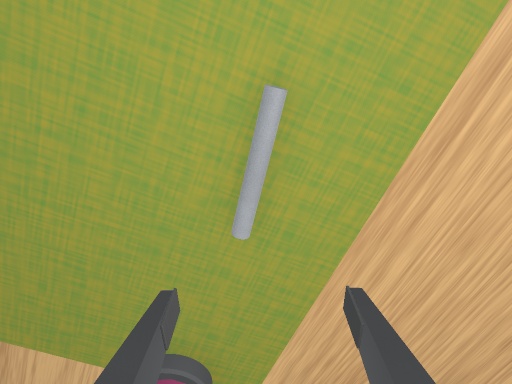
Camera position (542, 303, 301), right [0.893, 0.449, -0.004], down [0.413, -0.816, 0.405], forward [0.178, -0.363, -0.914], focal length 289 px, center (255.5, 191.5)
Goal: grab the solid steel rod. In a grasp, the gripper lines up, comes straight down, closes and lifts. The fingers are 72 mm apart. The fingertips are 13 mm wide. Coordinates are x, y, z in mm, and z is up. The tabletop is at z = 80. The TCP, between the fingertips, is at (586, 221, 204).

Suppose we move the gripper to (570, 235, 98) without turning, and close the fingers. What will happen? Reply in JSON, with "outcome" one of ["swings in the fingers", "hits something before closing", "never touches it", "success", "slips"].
{"outcome": "never touches it"}

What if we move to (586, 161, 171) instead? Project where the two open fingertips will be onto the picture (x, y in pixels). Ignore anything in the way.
(157, 324) and (274, 323)

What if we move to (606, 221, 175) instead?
(227, 271) and (360, 269)

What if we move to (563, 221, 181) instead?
(148, 248) and (293, 246)
